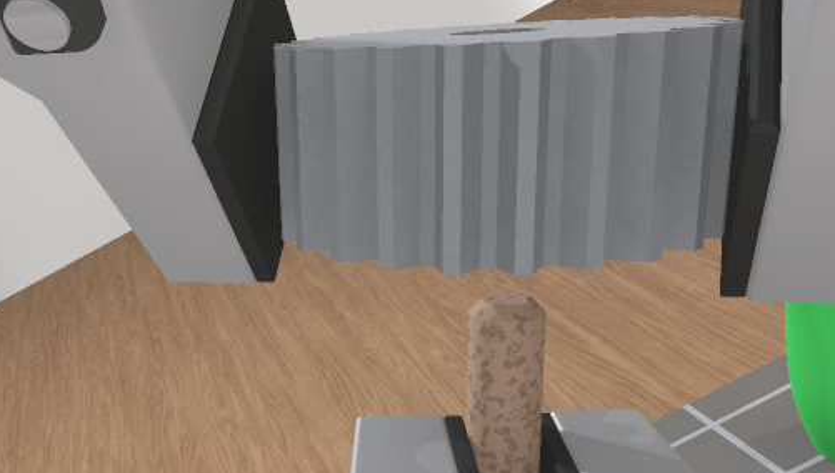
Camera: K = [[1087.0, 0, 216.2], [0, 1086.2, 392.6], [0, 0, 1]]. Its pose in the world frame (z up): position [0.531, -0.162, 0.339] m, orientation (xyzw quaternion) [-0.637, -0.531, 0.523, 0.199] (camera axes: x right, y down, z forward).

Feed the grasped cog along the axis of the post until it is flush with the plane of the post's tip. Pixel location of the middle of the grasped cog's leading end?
(491, 319)
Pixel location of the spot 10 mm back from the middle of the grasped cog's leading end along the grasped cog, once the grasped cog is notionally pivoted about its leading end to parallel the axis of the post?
(496, 109)
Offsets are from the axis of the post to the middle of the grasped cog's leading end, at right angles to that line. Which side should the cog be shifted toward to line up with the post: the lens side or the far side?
the far side
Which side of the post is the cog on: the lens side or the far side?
the lens side
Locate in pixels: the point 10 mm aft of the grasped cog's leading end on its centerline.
(496, 109)
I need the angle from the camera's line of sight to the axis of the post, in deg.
74.6
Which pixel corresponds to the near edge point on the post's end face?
(507, 305)
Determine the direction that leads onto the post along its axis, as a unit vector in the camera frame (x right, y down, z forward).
[0.06, 0.94, 0.34]
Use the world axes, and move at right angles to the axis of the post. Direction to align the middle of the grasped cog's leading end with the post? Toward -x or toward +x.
-x
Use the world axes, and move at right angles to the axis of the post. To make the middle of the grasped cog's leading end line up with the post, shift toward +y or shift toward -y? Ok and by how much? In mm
2 mm +y
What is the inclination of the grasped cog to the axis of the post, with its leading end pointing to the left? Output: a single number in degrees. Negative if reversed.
0.0
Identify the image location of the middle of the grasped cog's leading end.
(493, 222)
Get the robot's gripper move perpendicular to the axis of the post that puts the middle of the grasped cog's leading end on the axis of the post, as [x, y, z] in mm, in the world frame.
[-7.0, 1.8, -1.8]
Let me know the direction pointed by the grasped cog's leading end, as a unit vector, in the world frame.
[0.13, -0.38, -0.91]
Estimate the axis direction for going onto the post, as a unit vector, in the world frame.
[0.13, -0.38, -0.91]
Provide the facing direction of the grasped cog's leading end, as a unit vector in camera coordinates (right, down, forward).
[0.06, 0.94, 0.34]
